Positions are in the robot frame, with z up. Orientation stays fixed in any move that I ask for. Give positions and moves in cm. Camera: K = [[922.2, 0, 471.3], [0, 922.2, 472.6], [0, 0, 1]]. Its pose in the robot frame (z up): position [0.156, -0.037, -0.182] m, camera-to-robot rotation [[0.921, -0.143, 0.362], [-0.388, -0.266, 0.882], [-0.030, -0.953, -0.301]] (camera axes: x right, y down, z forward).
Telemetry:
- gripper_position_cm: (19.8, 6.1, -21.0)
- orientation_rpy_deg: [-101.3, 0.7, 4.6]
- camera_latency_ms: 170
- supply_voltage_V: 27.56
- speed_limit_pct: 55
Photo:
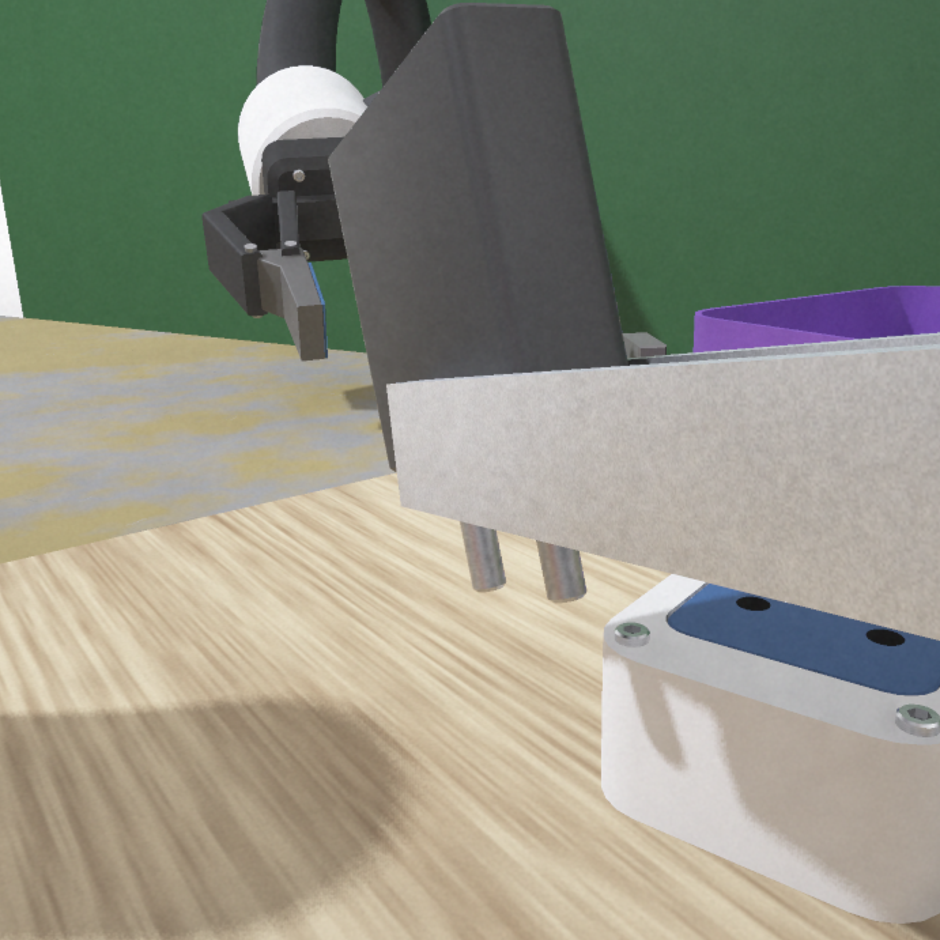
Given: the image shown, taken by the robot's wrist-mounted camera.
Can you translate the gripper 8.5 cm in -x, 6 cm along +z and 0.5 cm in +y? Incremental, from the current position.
(-8.5, 0.5, 6.0)
